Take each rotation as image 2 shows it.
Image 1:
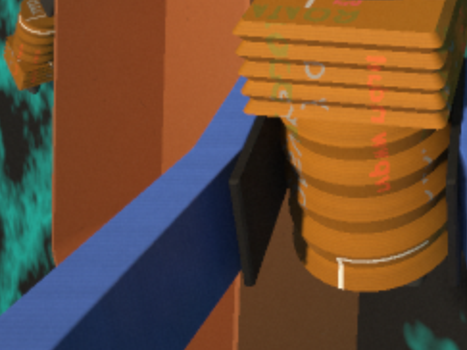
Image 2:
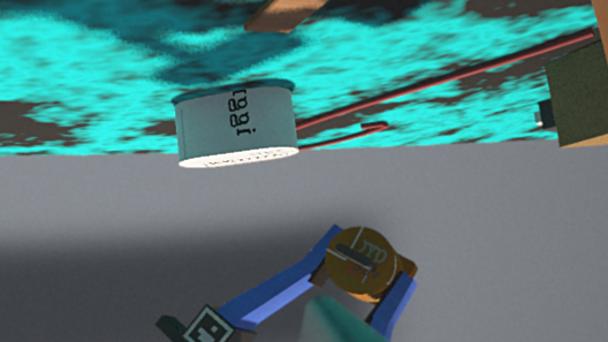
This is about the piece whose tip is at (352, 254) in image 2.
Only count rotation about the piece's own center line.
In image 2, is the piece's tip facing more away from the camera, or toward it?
Toward

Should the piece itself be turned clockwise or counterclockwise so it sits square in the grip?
Clockwise
